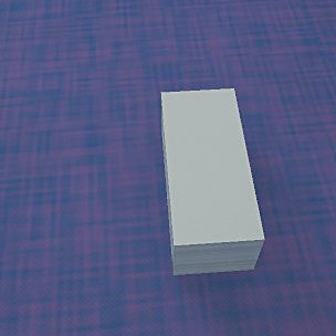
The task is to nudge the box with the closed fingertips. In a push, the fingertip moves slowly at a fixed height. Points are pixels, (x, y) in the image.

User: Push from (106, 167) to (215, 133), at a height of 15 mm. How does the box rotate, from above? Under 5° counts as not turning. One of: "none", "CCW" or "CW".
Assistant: CW
